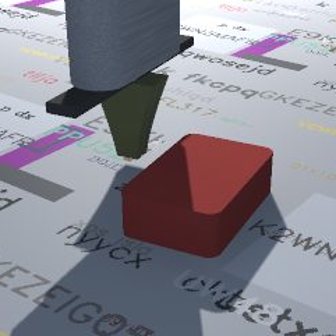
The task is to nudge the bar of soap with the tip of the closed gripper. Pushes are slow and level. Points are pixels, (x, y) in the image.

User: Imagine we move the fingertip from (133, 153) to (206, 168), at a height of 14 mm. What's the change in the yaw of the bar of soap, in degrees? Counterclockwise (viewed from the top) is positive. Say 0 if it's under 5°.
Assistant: -25
